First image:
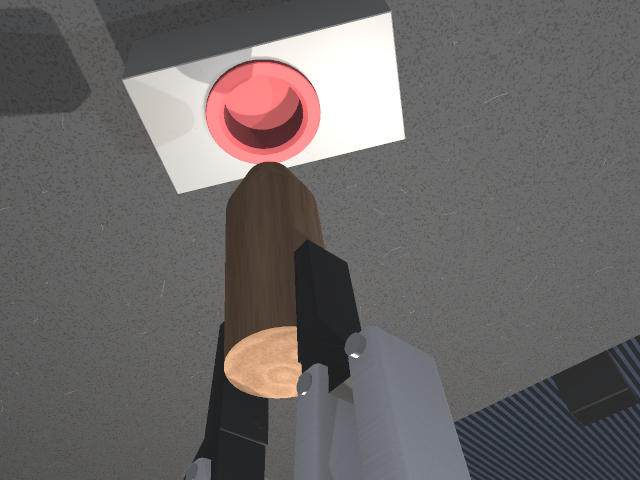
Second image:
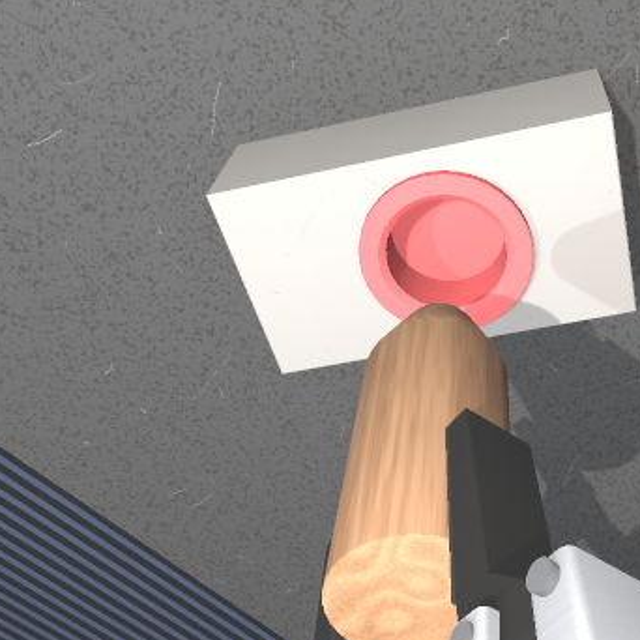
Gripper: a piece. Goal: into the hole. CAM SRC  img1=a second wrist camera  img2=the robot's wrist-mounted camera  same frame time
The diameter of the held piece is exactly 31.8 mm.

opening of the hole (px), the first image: [264, 117]
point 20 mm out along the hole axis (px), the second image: [443, 294]
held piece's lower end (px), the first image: [269, 180]
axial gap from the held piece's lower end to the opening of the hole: 43 mm
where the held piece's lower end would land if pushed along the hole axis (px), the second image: [446, 251]
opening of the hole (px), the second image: [446, 258]
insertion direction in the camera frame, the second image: [0.00, -0.60, 0.80]
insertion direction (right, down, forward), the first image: [-0.12, -0.67, 0.73]
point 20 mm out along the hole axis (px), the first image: [266, 142]
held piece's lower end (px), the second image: [439, 334]
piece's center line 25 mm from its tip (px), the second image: [435, 396]
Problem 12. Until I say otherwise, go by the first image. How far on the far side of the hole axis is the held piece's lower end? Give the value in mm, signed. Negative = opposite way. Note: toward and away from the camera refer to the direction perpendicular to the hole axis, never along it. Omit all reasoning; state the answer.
2
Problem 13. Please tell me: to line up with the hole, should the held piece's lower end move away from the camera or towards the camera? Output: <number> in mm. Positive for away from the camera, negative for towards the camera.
-2
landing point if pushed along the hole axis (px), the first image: [263, 121]
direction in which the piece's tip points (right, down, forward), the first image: [-0.12, -0.67, 0.73]
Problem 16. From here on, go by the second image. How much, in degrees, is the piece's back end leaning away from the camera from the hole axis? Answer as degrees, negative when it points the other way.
0.0
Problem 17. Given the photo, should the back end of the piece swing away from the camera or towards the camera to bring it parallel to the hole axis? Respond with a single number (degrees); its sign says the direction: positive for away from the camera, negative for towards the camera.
0.0
